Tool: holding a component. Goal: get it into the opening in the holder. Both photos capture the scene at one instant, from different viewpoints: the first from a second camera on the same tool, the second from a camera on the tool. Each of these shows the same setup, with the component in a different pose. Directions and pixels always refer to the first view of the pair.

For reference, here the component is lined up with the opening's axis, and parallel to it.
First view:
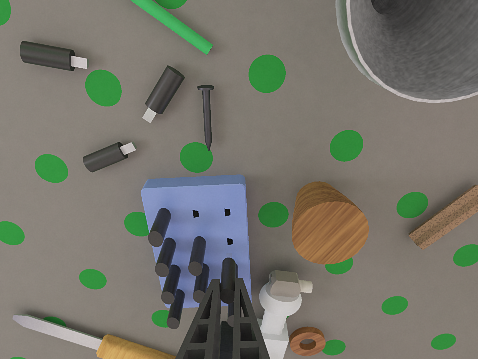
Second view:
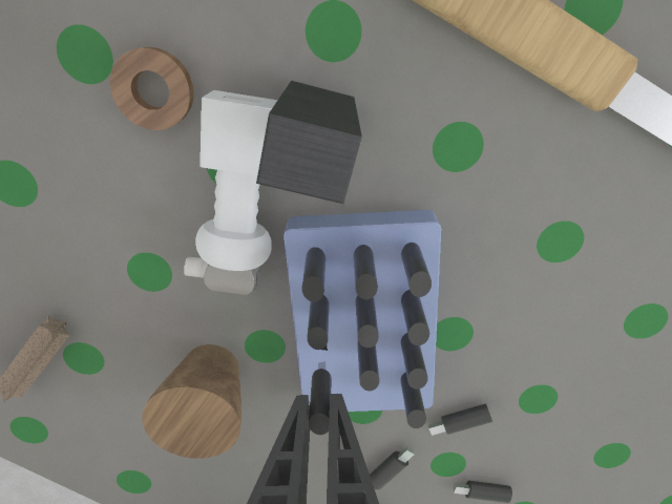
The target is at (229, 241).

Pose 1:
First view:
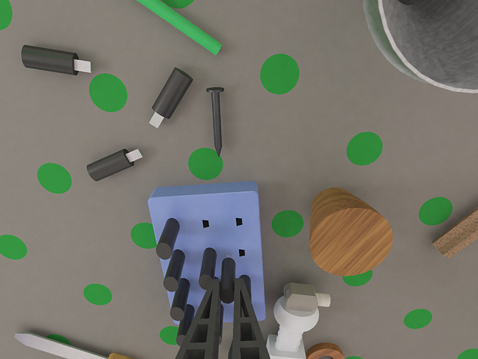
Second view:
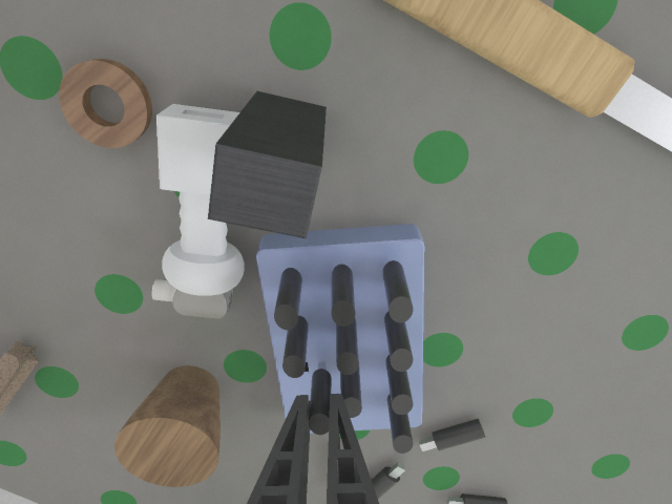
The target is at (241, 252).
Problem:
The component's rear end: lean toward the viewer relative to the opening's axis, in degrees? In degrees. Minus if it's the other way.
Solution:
-2
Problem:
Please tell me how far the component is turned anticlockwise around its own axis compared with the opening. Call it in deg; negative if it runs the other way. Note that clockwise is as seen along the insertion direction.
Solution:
-1
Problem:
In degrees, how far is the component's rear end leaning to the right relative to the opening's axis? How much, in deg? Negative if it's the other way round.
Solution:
0
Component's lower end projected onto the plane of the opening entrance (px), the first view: (229, 254)

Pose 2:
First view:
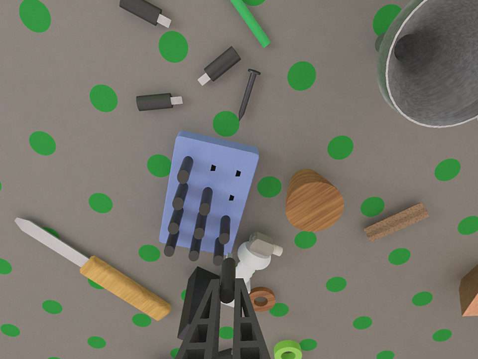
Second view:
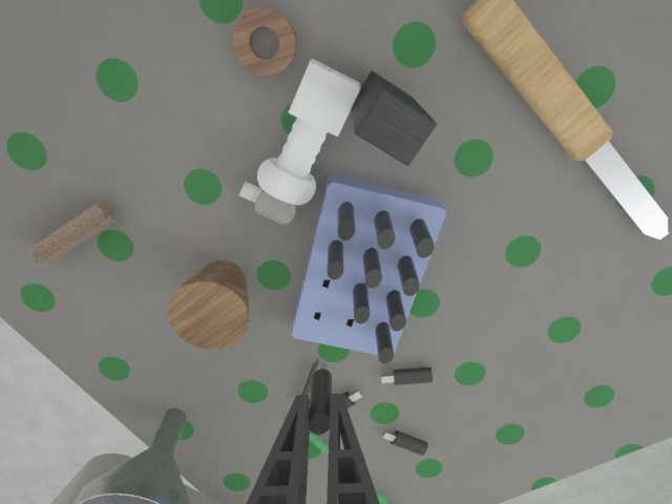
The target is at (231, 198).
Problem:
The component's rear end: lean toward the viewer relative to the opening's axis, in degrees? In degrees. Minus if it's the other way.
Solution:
0
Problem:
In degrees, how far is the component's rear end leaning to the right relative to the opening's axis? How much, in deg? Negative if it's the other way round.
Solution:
0
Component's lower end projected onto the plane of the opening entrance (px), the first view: (231, 197)

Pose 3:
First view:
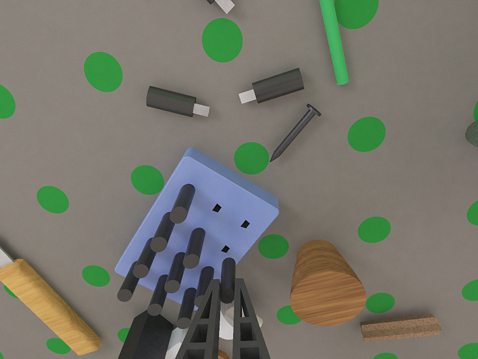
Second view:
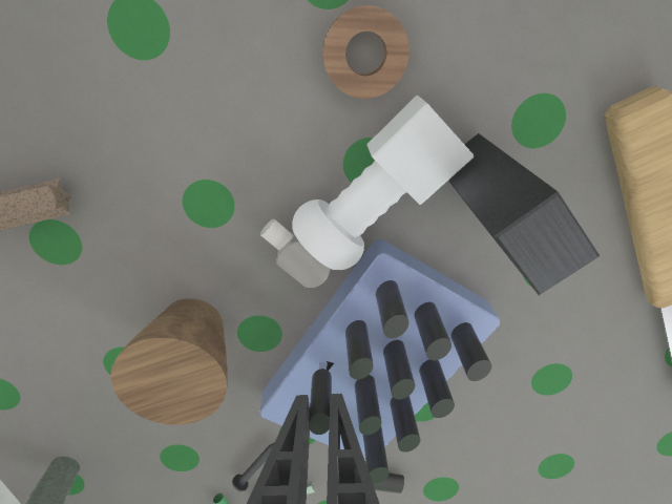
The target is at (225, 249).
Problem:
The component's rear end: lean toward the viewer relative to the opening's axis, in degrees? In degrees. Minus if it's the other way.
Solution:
0
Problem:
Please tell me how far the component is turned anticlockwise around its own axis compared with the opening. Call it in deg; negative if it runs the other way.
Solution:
+23
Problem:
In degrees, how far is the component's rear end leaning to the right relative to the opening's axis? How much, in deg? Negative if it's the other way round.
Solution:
+2
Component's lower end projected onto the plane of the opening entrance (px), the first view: (229, 252)

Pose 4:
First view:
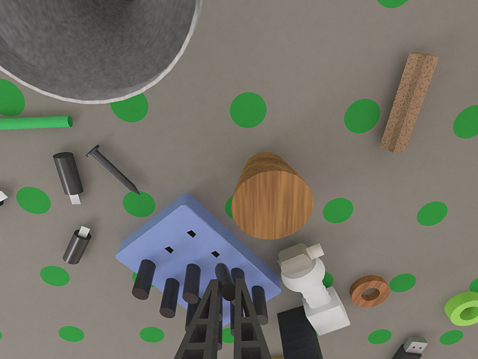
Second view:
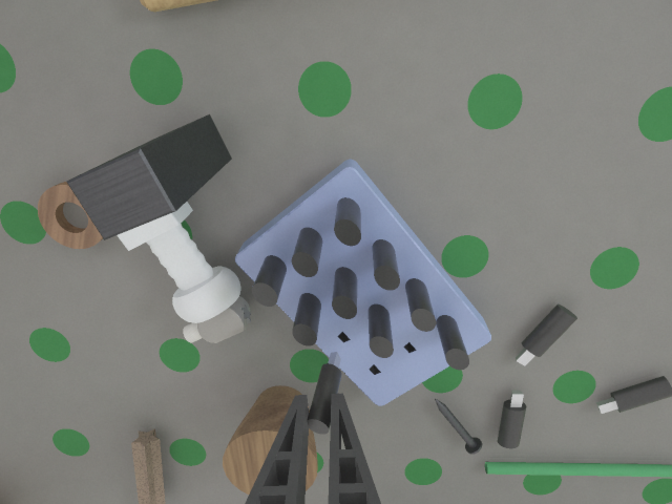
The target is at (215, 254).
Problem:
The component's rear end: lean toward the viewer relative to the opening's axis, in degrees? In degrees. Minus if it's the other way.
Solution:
+19
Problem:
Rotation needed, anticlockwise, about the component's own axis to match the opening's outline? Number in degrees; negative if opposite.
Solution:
+23
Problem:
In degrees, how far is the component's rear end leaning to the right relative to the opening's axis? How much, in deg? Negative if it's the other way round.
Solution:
+9
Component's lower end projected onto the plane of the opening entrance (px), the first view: (220, 252)

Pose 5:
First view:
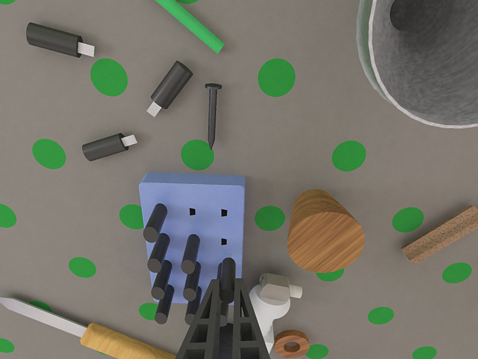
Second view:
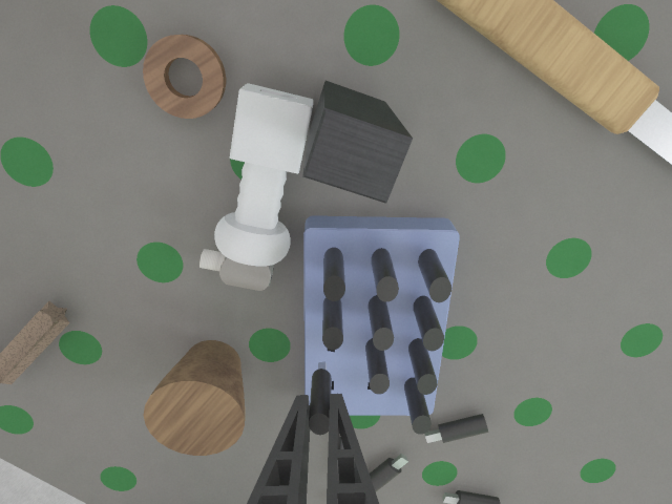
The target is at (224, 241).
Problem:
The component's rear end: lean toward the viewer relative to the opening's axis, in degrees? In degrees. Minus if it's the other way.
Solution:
+1
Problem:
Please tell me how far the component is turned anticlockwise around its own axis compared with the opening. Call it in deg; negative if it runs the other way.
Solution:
+4
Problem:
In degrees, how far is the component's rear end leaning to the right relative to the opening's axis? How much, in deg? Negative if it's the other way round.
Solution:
+1
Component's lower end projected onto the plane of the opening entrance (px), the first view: (230, 242)
